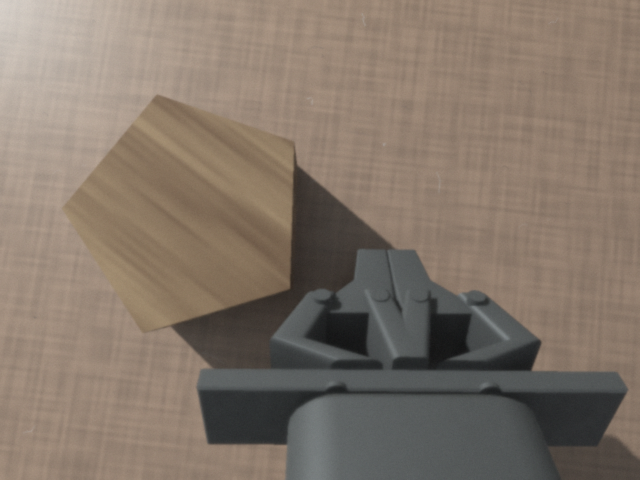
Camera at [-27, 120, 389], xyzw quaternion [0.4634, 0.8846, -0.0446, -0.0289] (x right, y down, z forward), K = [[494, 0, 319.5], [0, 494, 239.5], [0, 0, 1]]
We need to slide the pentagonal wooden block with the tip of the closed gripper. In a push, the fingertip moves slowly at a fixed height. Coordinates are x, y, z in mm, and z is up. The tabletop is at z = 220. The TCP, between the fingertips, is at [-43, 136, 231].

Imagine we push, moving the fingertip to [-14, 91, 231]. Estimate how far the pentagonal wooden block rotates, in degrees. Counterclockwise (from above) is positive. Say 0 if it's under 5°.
-35
